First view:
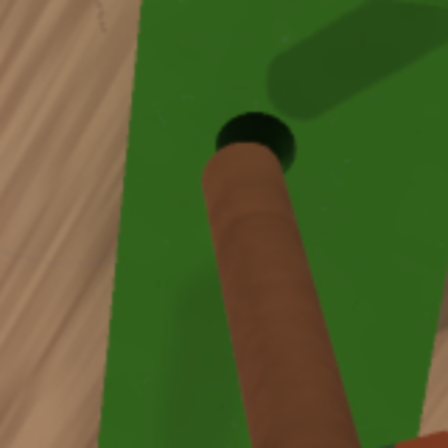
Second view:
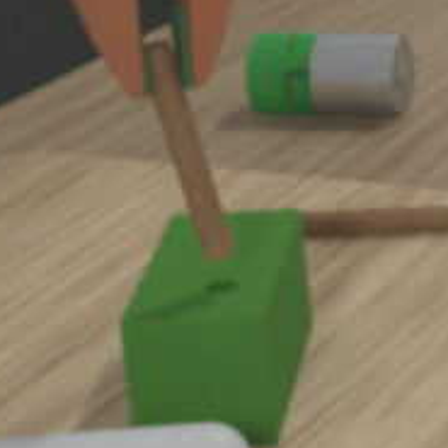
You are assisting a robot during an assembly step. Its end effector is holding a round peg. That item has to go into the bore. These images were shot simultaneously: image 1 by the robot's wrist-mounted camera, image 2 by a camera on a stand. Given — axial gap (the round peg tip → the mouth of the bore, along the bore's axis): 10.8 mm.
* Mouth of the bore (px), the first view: (255, 148)
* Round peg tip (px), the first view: (241, 177)
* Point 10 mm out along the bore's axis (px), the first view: (251, 193)
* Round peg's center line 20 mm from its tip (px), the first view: (268, 289)
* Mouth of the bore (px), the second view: (221, 286)
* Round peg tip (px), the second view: (220, 254)
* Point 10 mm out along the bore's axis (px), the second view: (217, 253)
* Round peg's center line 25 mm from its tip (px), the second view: (193, 172)
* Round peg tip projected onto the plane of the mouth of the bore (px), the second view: (224, 289)
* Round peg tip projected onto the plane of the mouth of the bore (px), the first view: (247, 129)
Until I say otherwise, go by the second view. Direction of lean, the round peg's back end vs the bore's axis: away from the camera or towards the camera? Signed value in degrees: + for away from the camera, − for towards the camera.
+3
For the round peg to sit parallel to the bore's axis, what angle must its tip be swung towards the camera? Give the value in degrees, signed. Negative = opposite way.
-3
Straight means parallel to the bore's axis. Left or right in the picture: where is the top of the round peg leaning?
Left
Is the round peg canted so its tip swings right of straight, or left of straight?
Right
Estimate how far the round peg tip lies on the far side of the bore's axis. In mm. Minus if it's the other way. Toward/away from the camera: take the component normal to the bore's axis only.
-2.6
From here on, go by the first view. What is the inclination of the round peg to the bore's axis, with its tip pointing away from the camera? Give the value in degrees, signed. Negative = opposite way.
-1
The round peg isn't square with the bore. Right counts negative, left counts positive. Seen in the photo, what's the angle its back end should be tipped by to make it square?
11°
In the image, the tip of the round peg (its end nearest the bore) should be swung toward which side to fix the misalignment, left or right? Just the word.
right
